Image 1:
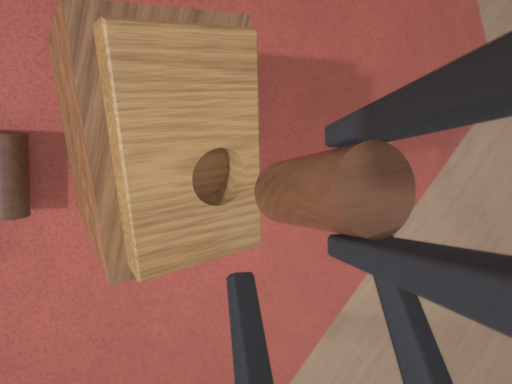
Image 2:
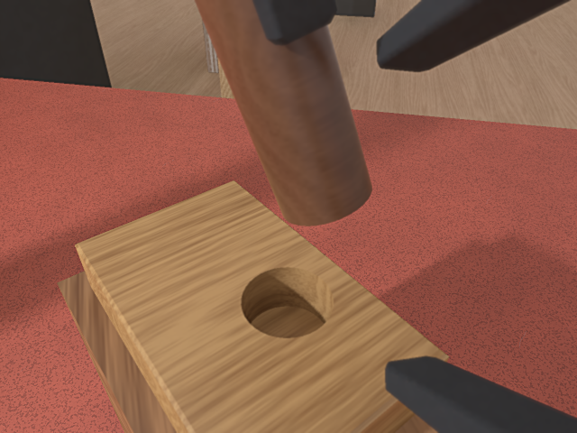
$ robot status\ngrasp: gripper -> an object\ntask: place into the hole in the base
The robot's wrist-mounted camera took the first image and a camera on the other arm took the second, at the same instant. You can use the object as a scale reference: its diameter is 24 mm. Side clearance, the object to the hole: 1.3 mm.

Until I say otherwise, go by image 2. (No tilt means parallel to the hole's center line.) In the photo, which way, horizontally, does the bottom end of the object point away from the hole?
Right

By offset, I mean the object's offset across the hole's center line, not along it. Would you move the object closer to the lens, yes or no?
Yes

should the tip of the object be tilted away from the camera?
yes

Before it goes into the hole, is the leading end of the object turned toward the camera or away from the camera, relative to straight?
toward

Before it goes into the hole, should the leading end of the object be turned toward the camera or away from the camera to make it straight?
away

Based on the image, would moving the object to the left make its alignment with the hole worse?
No

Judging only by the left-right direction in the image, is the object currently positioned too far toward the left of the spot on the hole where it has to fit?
No
